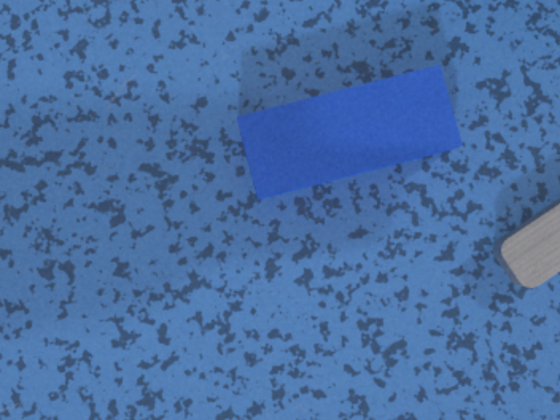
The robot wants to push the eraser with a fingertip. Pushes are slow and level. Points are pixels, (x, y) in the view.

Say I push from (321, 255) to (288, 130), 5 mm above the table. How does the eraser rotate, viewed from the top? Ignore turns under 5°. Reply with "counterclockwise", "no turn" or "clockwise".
clockwise
